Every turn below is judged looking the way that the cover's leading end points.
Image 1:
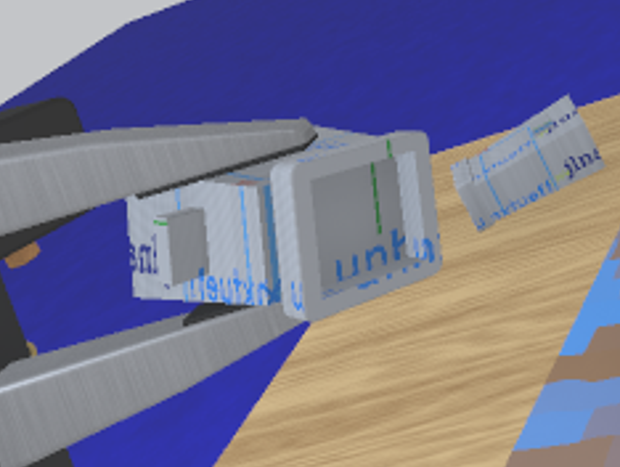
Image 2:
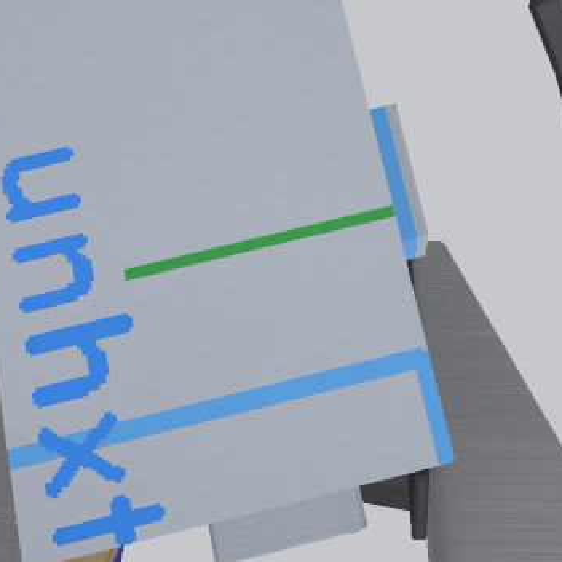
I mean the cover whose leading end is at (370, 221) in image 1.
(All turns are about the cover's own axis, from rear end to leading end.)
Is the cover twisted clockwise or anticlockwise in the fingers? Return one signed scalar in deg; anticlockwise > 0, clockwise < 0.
14
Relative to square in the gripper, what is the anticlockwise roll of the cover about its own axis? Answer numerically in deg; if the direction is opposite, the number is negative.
14
